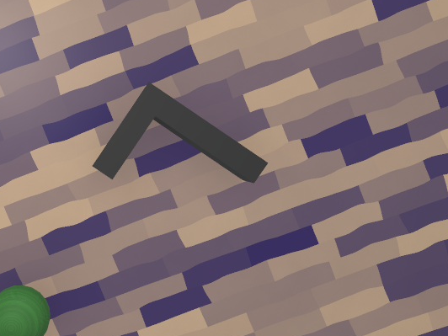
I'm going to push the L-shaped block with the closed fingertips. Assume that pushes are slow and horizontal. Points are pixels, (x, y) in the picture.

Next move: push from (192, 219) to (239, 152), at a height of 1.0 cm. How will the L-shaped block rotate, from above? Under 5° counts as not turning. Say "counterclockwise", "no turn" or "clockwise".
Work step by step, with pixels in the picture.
In the picture, it goes mostly up.
The center of mass is at (172, 136).
The push's line passes right of the center of mass.
Pushing up, right of the center of mass, turns it counterclockwise.
Answer: counterclockwise
